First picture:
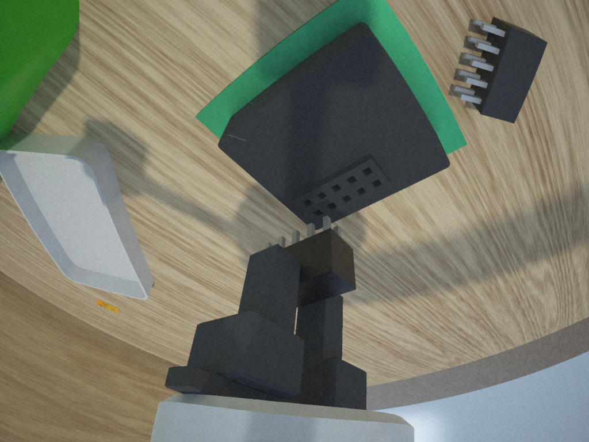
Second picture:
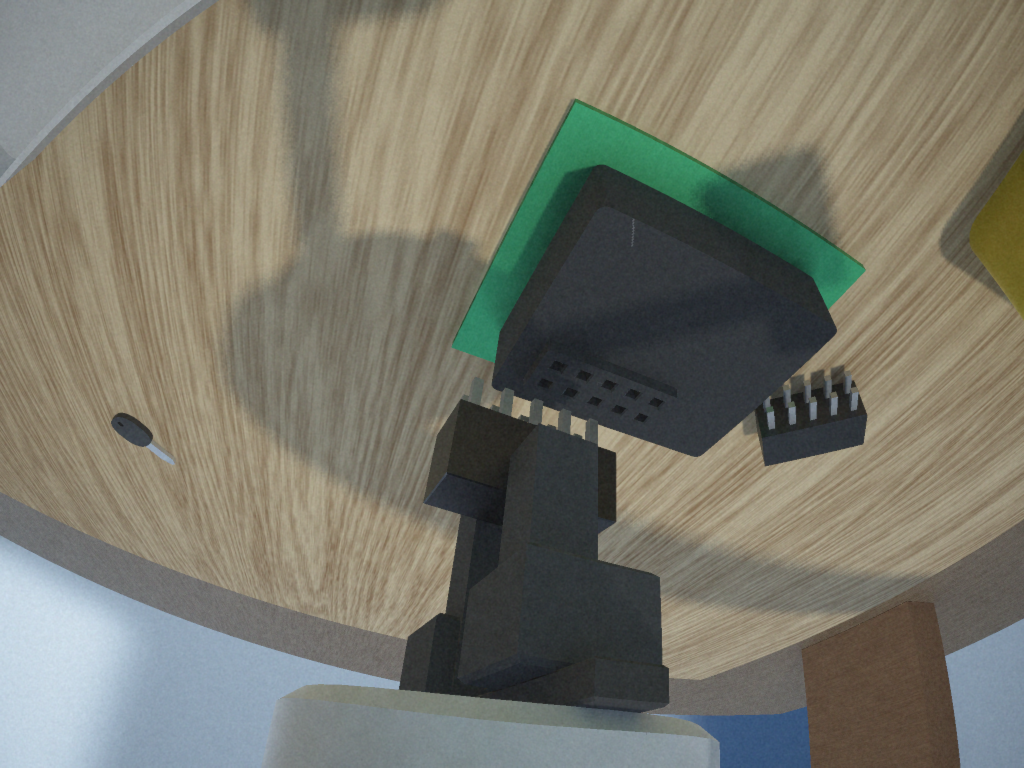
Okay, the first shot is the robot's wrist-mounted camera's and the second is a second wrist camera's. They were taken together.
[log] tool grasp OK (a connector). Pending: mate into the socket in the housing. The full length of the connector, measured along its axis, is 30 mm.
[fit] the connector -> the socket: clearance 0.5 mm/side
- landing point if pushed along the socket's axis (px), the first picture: (303,212)
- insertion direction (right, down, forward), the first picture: [0.08, -0.74, 0.67]

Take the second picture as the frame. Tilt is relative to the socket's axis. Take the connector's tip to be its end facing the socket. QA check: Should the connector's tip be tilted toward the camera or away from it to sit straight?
The tip should be tilted 2.6° away from the camera.

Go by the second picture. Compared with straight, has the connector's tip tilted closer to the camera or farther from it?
Closer to the camera.
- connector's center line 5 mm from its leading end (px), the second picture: (528,426)

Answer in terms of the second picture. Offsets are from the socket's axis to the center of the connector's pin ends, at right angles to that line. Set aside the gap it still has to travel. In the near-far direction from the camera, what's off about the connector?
It's too near the camera.
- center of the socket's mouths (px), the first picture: (341,194)
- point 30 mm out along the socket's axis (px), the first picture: (342,247)
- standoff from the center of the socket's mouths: 14.5 mm
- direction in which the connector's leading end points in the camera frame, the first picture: [0.04, -0.76, 0.65]

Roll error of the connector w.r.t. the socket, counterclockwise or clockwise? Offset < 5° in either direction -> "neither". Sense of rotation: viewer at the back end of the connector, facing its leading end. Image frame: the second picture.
neither

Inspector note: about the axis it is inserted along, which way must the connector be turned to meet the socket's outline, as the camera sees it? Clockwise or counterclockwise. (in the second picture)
counterclockwise
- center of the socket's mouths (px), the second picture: (601,394)
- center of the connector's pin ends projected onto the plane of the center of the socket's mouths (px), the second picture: (533,369)
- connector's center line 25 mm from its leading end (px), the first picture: (299,285)
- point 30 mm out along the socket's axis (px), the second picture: (602,484)
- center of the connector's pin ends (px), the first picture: (301,236)
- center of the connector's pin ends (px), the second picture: (529,410)

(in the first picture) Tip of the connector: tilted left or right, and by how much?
Left by 2.1°

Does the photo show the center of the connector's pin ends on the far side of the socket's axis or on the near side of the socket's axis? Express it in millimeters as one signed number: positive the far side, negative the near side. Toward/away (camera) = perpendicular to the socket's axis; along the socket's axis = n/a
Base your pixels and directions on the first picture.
12.9

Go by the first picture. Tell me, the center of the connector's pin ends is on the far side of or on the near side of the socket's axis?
far side
